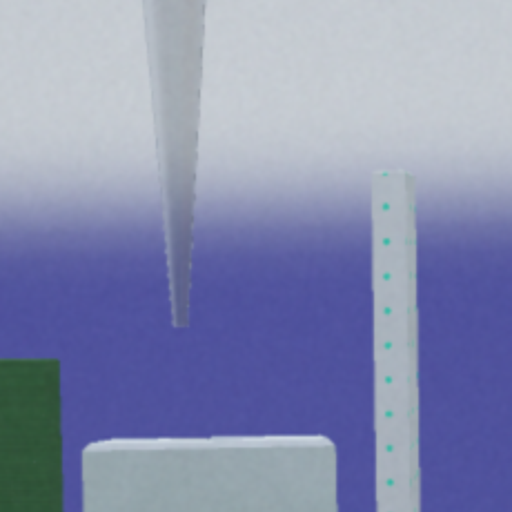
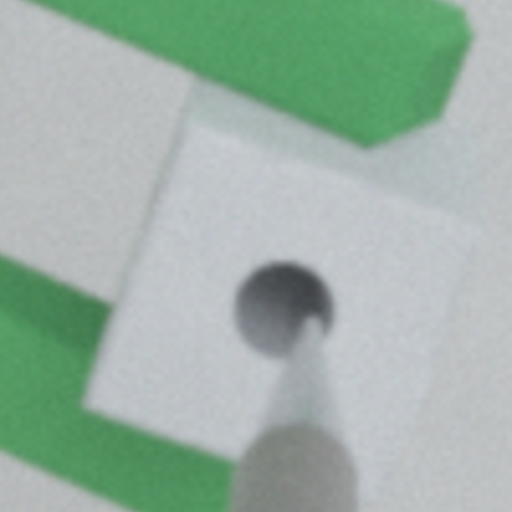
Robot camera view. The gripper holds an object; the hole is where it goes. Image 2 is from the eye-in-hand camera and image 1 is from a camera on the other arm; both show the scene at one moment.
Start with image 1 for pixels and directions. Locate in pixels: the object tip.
[180, 326]
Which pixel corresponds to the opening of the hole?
[205, 439]
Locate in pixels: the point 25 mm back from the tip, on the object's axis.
[175, 58]
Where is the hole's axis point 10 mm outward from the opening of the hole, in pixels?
[203, 331]
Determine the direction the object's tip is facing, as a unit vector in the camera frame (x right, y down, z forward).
[0.02, 1.00, -0.02]
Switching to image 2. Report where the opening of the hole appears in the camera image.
[283, 310]
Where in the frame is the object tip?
[310, 326]
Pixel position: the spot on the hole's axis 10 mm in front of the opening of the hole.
[279, 347]
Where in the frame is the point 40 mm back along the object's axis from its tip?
[294, 502]
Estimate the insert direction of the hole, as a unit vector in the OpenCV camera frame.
[0.00, -0.23, 0.97]
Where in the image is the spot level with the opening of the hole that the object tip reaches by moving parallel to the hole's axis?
[314, 288]
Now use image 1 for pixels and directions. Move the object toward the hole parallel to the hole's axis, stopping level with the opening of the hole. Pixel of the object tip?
[182, 439]
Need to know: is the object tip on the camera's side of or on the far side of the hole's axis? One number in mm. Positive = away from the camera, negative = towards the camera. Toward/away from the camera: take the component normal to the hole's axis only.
1.5
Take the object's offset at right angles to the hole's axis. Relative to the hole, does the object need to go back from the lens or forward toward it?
Forward toward the lens, 1.5 mm.
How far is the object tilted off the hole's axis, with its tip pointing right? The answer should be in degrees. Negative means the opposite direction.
0
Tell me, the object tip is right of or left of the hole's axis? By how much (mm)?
left, 2.1 mm
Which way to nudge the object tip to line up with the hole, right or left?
right
